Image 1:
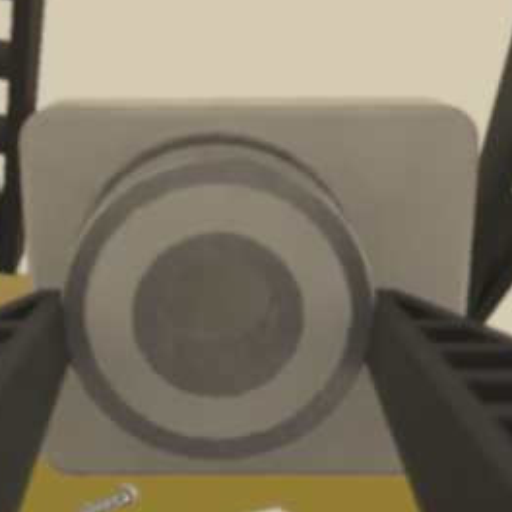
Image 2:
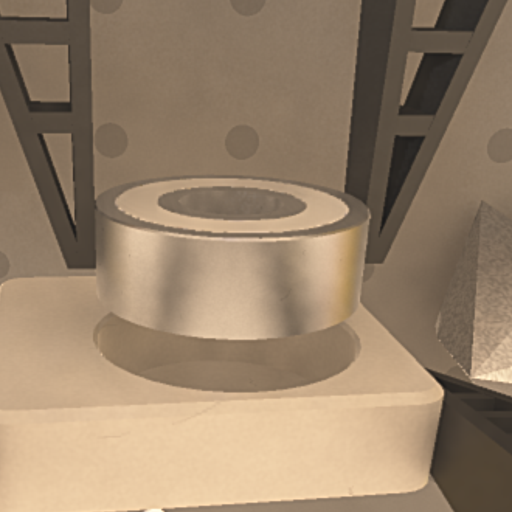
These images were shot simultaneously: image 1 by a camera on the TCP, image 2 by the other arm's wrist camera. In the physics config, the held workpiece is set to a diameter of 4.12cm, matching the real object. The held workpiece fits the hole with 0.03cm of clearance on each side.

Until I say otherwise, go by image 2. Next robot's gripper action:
It's lined up and straight, so guide it straight in.
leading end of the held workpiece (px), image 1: (216, 290)
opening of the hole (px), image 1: (215, 278)
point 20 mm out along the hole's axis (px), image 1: (215, 315)
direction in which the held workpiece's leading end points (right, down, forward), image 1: [0.00, -0.33, 0.94]
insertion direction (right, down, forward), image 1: [0.00, -0.33, 0.94]
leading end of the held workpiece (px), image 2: (227, 290)
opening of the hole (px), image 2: (226, 334)
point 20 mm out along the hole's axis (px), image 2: (232, 211)
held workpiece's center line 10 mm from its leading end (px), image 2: (230, 227)
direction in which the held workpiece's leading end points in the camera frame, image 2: [-0.02, 0.89, 0.46]
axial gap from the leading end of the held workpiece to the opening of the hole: 8 mm
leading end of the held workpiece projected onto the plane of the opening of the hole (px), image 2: (225, 334)
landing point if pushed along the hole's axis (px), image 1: (216, 277)
